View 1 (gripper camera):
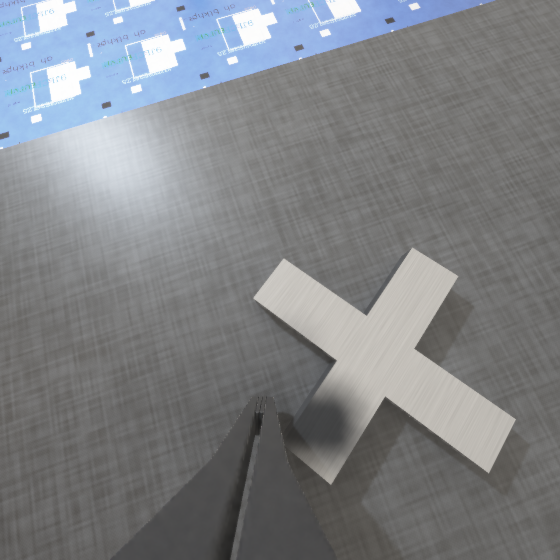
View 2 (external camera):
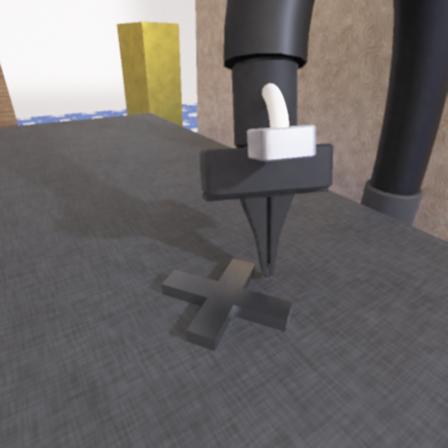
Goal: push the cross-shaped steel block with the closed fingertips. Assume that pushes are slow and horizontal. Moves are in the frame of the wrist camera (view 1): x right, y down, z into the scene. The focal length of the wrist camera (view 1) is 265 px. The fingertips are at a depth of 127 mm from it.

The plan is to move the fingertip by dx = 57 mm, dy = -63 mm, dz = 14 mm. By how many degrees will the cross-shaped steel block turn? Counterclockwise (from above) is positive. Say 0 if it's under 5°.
-44

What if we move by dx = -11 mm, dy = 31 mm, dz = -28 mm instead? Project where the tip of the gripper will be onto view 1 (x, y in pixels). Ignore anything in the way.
(227, 524)
